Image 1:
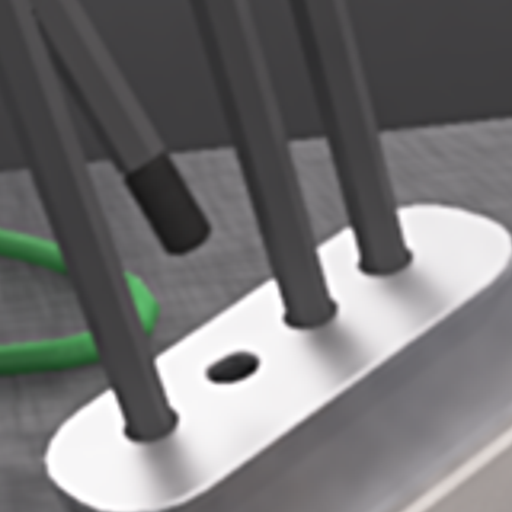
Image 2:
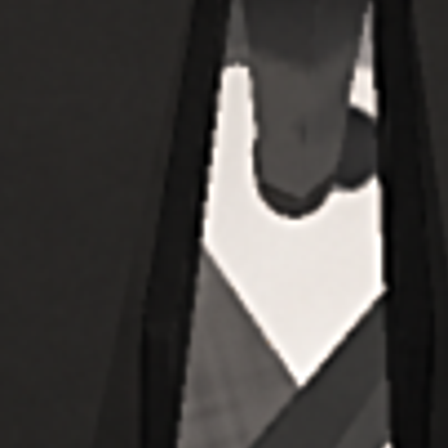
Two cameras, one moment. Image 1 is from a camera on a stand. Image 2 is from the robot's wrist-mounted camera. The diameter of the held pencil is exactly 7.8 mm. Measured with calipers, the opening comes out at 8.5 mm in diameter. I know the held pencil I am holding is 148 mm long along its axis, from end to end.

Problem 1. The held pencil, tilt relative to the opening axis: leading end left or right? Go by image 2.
left
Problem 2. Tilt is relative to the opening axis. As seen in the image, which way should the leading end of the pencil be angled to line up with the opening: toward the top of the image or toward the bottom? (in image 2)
top
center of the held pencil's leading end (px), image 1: [192, 246]
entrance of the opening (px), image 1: [232, 367]
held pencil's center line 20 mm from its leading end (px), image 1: [124, 131]
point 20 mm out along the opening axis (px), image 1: [197, 260]
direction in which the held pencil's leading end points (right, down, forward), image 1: [0.53, 0.83, 0.16]
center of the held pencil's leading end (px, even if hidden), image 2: [294, 175]
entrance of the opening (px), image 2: [342, 146]
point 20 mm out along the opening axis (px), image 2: [300, 171]
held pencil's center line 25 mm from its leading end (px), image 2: [296, 130]
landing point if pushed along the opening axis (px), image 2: [342, 146]
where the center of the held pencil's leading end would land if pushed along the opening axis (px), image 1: [232, 367]
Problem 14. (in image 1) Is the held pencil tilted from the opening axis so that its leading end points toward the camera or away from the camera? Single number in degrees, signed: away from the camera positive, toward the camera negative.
-16.2
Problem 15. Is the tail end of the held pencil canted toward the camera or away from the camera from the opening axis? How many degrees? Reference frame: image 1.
away, 16.2°
